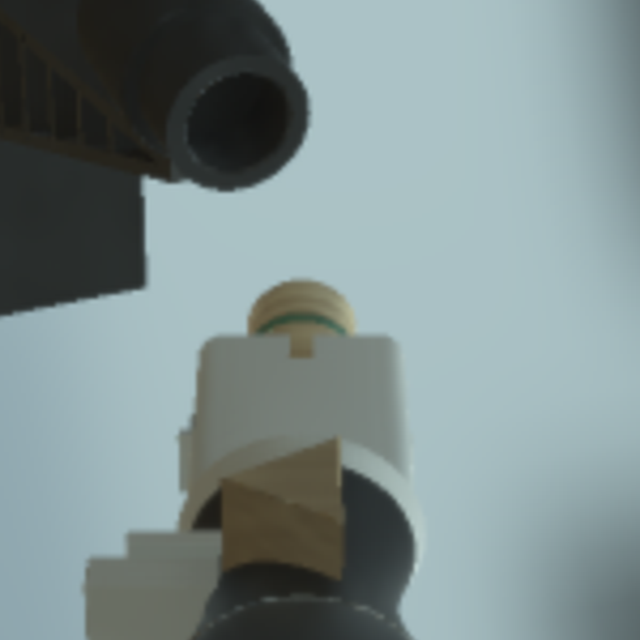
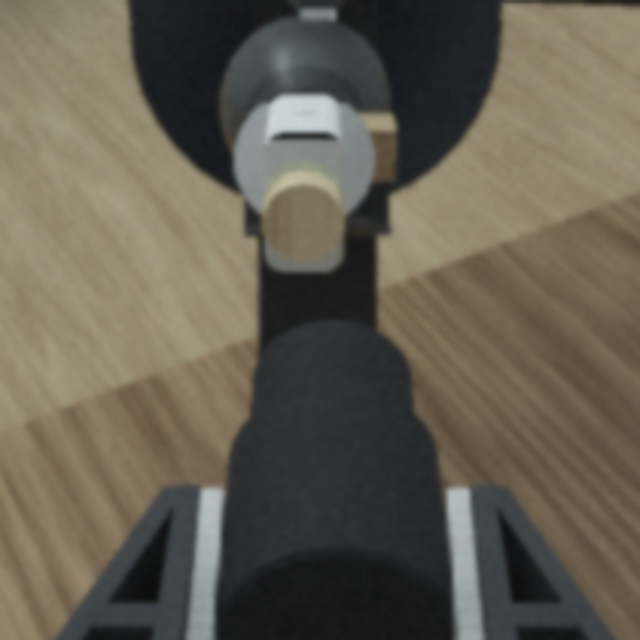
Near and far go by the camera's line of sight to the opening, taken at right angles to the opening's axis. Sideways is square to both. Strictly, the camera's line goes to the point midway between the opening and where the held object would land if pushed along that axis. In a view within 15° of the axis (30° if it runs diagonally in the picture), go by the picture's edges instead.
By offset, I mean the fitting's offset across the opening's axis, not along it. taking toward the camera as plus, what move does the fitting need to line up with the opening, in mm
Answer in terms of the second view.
+4 mm

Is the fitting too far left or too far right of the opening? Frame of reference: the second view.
left

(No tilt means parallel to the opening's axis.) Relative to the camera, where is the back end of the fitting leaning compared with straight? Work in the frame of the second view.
Away from the camera
